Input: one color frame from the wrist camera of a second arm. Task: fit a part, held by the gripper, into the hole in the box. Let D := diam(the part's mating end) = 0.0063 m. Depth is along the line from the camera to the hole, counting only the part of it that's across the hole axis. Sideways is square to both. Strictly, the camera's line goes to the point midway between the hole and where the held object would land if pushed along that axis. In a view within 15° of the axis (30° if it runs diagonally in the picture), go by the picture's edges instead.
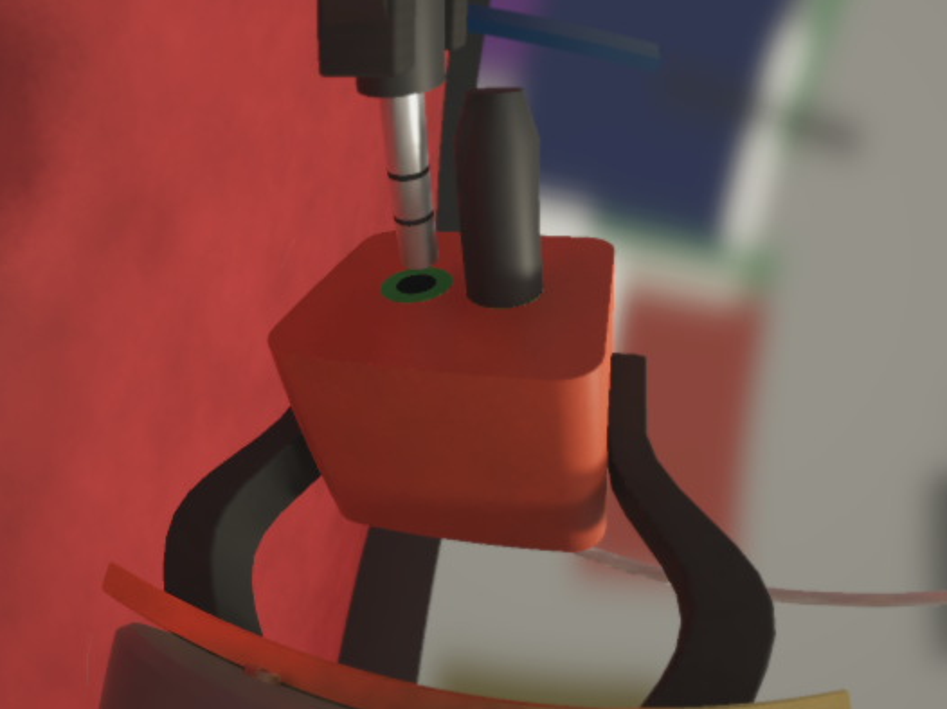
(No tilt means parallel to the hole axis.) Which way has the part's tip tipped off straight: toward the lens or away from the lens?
Away from the lens, by 12°.
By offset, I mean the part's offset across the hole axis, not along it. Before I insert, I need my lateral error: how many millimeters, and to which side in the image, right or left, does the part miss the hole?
1.3 mm, right
